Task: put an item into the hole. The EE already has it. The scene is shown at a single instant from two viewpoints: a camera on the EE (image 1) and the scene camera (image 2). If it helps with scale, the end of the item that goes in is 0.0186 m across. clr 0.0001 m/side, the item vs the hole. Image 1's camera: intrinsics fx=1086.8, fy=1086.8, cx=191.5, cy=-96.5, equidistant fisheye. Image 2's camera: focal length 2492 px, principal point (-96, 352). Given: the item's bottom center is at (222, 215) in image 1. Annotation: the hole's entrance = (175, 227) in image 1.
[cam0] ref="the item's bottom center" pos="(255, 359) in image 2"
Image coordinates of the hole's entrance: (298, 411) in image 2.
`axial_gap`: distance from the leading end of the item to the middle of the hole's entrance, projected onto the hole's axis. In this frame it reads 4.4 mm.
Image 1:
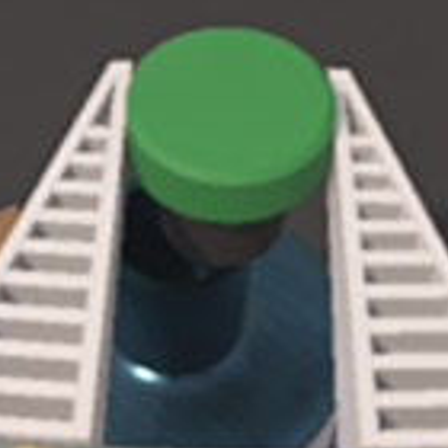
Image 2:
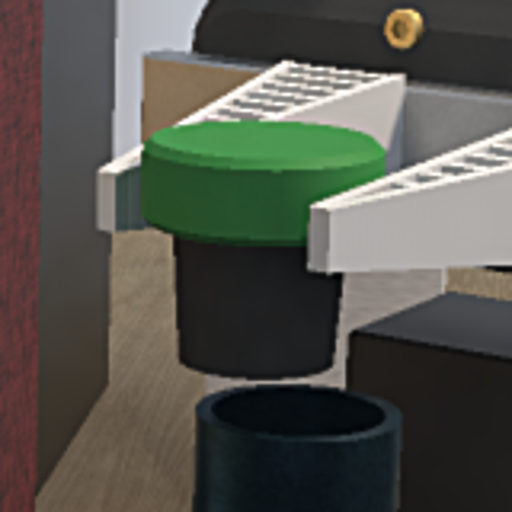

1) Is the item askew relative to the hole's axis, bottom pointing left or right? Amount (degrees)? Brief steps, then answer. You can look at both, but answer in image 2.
Bottom at (255, 359)
20 mm back along its center line: (261, 181)
If it were straight, that would be at (262, 181)
The difference has a component of 0.7 px left
At about 9.35 px/mm, that's 0.7 / 9.35 = 0.1 mm
Its top leans asin(0.1 / 20) = 0° that way
Answer: 0 degrees
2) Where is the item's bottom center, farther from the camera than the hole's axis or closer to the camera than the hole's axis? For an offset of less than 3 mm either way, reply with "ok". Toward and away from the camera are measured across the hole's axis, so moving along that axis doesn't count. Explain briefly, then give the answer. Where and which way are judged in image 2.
Image 2: bottom at (255, 359), hole at (298, 411)
Image 1: bottom at (222, 215), hole at (175, 227)
Let g be the gap along the axis, d the offset away from image 2's camera, and s the offset to the right in image 2
s ≈ -4.8 mm
In image 2 it looks 5.5 mm out along the axis: 0.96 g + 0.28 d = 5.5
In image 1 it looks 1.8 mm out along the axis: 0.58 g - 0.67 d - 0.45 s = 1.8
Solving: g = 4.4 mm, d = 4.4 mm
Answer: farther
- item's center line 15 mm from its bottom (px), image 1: (227, 146)
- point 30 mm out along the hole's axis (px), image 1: (176, 84)
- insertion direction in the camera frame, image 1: [-0.01, 0.80, 0.60]
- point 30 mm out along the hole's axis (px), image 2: (310, 139)
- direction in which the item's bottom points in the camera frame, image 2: [0.00, 0.97, 0.26]
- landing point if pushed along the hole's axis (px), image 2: (254, 398)
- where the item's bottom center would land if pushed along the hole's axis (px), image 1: (221, 233)
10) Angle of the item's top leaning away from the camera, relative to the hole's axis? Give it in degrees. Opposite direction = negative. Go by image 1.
0
